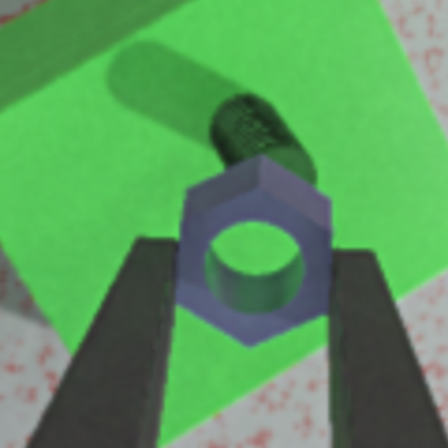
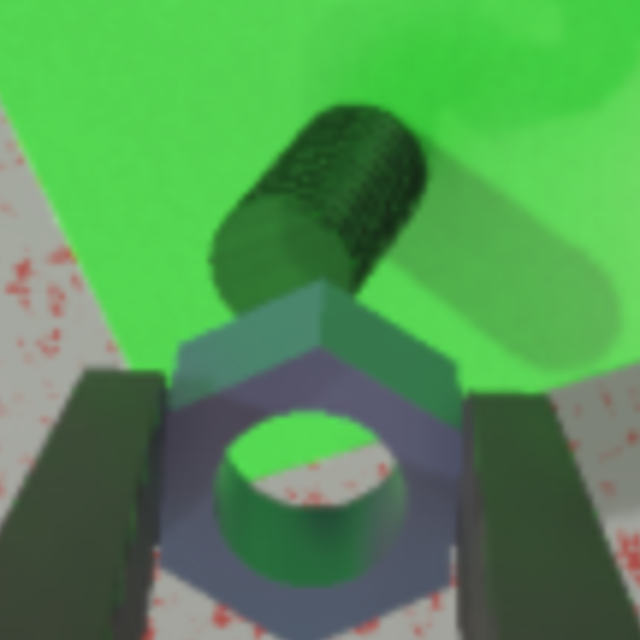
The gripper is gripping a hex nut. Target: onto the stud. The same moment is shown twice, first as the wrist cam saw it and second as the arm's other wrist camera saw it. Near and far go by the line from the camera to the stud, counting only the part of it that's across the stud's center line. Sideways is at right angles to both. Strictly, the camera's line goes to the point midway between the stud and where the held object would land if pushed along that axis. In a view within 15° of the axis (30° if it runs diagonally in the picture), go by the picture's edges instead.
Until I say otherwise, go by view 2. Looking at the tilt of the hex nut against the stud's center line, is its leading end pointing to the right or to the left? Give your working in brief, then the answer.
Leading end at [313, 424]
10 mm back along its center line: [307, 540]
If it were straight, that would be at [239, 534]
The difference has a component of 58.5 px to the right
At about 24.02 px/mm, that's 58.5 / 24.02 = 2.4 mm
Its rear end leans asin(2.4 / 10) = 14° that way, so its leading end points to the left
Final answer: left

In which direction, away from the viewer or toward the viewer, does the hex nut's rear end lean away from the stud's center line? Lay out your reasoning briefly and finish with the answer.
Leading end at [313, 424]
10 mm back along its center line: [307, 540]
If it were straight, that would be at [239, 534]
The difference has a component of 30.5 px toward the viewer
At about 19.77 px/mm, that's 30.5 / 19.77 = 1.5 mm
Its rear end leans asin(1.5 / 10) = 9° that way, so its leading end points away from the viewer
Final answer: toward

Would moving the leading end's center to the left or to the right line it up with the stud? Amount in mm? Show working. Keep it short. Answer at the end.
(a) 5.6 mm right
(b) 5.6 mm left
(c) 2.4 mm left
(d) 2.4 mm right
Leading end at [313, 424], stud at [278, 272]
Gap along the axis ≈ 11.5 mm
Pushed straight on, it lands at [386, 315]
Its miss has a component of 112.3 px to the right
Scale that way ≈ 20.16 px/mm
Offset = 112.3 / 20.16 = 5.6 mm
Final answer: b
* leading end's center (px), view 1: [256, 230]
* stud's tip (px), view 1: [280, 183]
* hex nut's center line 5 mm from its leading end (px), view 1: [254, 258]
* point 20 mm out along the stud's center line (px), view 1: [347, 284]
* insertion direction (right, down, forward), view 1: [-0.26, -0.21, 0.94]
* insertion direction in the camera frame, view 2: [0.32, -0.21, 0.92]
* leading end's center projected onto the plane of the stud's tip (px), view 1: [224, 175]
